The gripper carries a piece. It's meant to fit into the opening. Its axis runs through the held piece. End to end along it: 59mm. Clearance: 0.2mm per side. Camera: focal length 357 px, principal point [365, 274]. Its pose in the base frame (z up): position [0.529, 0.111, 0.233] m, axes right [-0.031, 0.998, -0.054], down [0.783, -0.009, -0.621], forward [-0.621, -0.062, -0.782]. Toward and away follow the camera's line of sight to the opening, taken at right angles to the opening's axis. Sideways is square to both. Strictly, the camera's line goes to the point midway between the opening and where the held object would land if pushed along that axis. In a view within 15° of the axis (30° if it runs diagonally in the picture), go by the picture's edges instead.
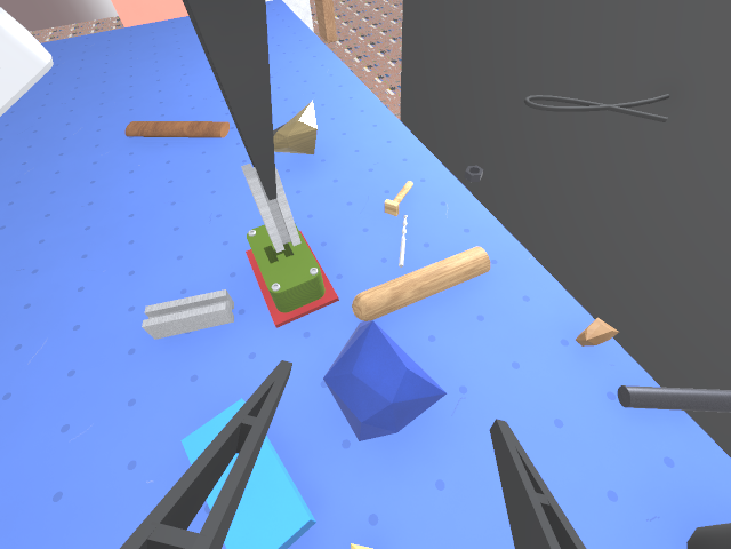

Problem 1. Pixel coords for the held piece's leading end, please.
[285, 240]
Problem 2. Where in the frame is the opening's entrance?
[278, 251]
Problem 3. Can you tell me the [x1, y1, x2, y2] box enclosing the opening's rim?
[264, 239, 293, 263]
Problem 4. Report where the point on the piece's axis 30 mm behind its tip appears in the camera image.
[273, 207]
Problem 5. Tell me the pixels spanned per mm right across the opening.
1.3
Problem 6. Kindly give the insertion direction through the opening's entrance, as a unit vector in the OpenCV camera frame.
[0.05, 0.62, 0.78]
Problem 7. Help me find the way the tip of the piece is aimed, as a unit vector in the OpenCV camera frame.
[0.11, 0.67, 0.73]
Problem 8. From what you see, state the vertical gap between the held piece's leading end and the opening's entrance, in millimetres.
17.2 mm
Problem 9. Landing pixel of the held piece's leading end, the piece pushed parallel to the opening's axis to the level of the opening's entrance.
[290, 256]
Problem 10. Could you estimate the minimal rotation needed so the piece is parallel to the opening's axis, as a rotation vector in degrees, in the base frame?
[-3, 4, 0]
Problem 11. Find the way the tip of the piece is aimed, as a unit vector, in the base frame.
[0.07, 0.06, -1.00]
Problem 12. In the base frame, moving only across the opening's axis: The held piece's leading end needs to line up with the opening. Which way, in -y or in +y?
-y
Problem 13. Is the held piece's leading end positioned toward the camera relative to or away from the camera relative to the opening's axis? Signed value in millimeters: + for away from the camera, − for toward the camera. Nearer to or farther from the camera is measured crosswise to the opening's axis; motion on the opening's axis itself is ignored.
-8.7
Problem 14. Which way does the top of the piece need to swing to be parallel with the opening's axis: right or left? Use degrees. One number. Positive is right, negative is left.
1
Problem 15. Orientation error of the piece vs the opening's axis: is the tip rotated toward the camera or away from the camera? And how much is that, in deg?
Toward, 5°
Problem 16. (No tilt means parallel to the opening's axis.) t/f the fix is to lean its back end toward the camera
true
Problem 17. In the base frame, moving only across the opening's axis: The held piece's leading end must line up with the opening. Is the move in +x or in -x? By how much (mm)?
-x, 5.0 mm
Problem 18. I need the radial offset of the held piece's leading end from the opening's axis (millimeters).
11.5 mm
